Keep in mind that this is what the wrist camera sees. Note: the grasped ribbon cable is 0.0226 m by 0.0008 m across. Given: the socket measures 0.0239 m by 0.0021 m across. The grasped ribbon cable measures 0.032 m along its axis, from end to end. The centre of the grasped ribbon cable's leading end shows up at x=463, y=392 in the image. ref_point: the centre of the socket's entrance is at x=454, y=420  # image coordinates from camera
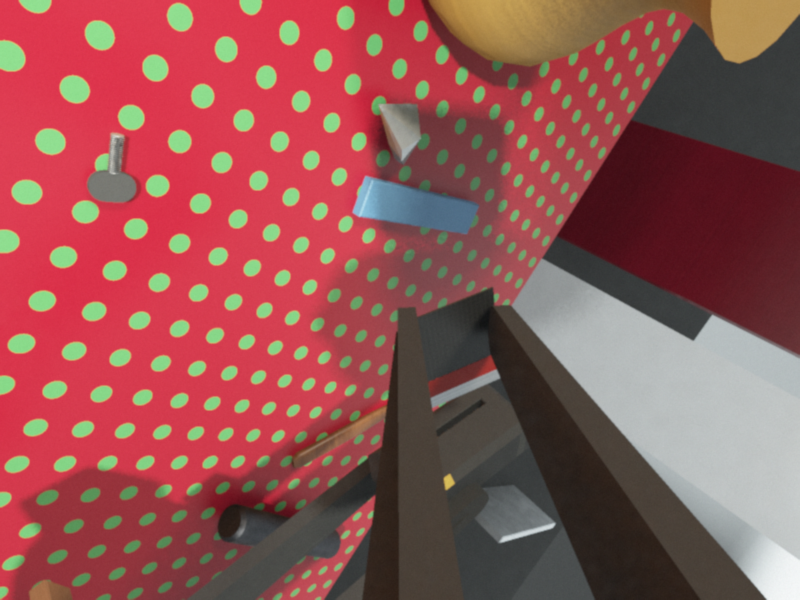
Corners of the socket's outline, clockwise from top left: x=421, y=439, x=480, y=398, x=485, y=402, x=425, y=444

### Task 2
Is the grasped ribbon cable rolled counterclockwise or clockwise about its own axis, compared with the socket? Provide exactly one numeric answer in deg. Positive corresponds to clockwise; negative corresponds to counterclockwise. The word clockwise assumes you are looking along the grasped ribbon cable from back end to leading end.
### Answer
14
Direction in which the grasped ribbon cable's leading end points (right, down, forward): [0.18, 0.77, 0.61]
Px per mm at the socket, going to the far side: 2.8
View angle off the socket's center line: 34°

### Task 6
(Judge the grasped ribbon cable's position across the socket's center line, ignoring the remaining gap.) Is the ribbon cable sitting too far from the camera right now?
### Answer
No

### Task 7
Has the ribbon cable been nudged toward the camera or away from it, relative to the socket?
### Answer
Toward it

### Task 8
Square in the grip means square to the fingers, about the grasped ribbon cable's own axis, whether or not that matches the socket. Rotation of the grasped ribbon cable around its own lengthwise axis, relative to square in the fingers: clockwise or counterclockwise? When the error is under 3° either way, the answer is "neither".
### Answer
Counterclockwise
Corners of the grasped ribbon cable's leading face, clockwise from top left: x=426, y=407, x=498, y=376, x=499, y=378, x=428, y=409

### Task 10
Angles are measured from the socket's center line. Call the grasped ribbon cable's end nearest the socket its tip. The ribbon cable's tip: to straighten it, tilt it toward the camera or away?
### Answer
Away, by 4°.

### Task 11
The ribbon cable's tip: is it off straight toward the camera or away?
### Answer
Toward, by 4°.
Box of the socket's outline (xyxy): [421, 398, 485, 444]

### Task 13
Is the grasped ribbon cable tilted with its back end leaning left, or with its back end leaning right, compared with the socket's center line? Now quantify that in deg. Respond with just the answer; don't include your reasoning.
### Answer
7° left
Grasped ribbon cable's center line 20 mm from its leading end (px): x=456, y=340
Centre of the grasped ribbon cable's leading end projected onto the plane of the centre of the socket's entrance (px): x=462, y=431
